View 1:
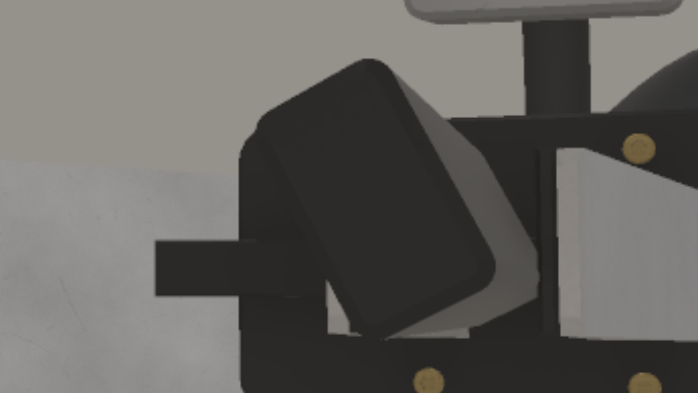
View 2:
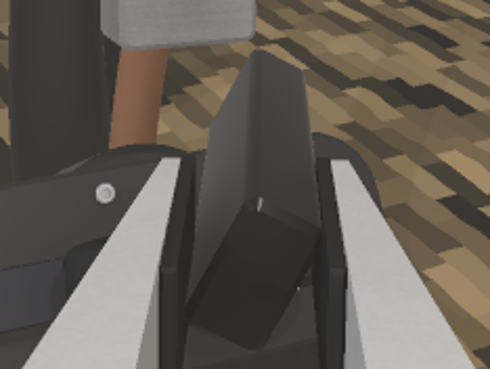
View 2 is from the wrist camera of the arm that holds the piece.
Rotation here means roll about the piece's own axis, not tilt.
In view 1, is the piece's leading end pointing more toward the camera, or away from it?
Toward
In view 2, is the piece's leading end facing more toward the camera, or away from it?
Away
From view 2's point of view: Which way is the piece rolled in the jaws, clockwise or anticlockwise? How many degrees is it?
Clockwise, 27.3°
